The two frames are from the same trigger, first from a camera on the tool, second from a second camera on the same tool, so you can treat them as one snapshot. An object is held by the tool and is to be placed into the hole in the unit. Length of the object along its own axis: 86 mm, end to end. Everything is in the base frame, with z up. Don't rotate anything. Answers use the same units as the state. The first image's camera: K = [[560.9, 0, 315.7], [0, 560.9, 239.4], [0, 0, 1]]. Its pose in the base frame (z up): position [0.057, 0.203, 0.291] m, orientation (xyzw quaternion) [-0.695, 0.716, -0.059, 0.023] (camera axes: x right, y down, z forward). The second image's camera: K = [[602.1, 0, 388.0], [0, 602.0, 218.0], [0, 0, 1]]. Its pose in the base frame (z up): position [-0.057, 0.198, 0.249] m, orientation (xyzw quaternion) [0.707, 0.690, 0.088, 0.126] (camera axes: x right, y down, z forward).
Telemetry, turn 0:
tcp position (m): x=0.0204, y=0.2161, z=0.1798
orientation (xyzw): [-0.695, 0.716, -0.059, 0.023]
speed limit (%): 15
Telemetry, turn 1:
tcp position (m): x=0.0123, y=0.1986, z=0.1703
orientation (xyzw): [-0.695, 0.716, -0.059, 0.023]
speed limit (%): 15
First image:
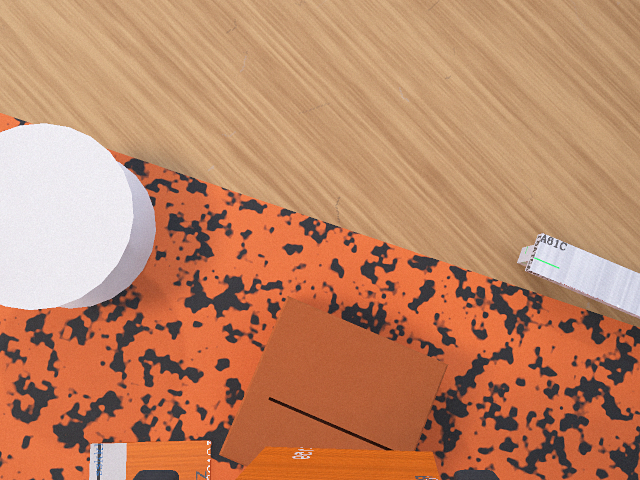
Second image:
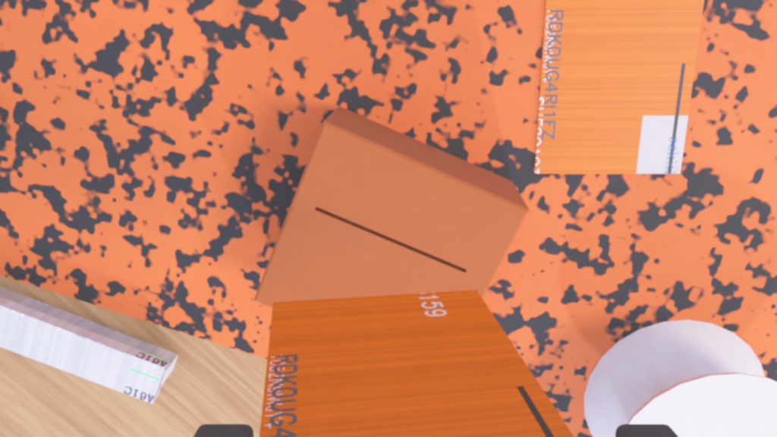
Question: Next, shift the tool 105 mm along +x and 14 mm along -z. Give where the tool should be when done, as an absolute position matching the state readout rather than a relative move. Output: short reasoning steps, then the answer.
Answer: Now at x=0.0123, y=0.1986, z=0.1703
Move by x=0.1050, y=0.0000, z=-0.0140
x: 0.0123 + 0.1050 = 0.1173
y: 0.1986 + 0.0000 = 0.1986
z: 0.1703 - 0.0140 = 0.1563
Final answer: x=0.1173, y=0.1986, z=0.1563
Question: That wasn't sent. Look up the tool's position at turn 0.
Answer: x=0.0204, y=0.2161, z=0.1798
